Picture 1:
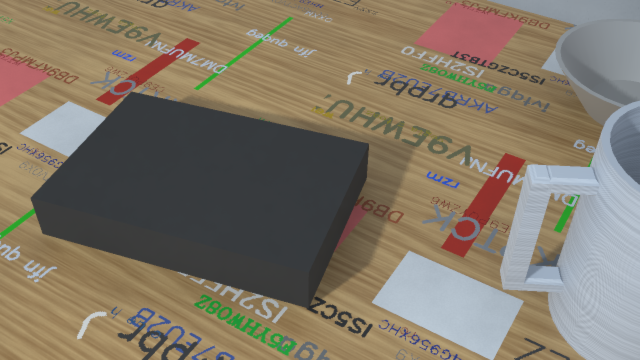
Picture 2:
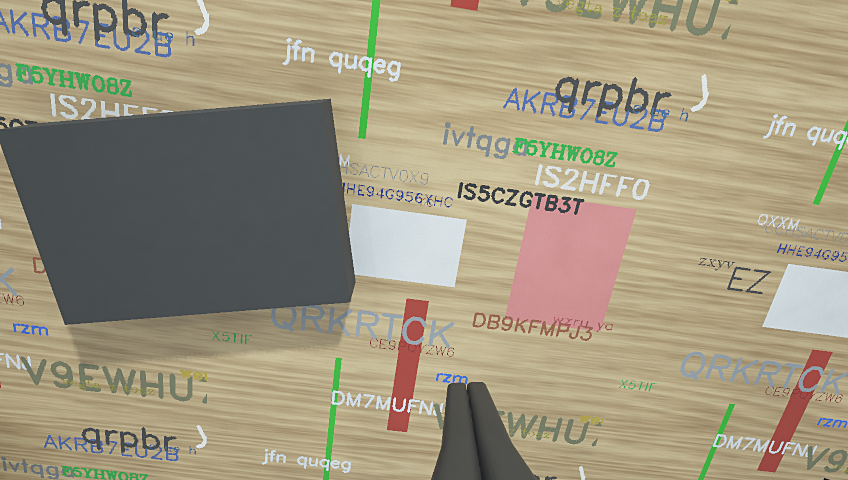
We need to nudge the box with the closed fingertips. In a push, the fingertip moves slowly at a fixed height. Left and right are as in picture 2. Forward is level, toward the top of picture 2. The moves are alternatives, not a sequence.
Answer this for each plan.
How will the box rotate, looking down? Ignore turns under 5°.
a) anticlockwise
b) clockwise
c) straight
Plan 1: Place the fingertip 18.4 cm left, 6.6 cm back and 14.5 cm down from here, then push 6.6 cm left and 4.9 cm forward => b
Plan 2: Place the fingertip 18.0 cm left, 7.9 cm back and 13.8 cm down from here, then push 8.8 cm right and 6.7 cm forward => a
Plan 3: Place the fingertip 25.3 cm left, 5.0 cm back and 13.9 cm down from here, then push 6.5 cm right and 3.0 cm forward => c
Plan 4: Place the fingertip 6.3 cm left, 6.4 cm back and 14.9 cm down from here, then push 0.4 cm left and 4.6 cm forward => a
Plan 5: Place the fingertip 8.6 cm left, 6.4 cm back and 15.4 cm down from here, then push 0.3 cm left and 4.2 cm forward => a
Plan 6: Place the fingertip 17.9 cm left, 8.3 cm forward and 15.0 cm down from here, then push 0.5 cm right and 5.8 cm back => a
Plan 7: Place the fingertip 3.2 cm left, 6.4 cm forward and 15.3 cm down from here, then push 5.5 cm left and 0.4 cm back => a
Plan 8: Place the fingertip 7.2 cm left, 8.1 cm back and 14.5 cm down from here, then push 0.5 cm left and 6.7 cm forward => a
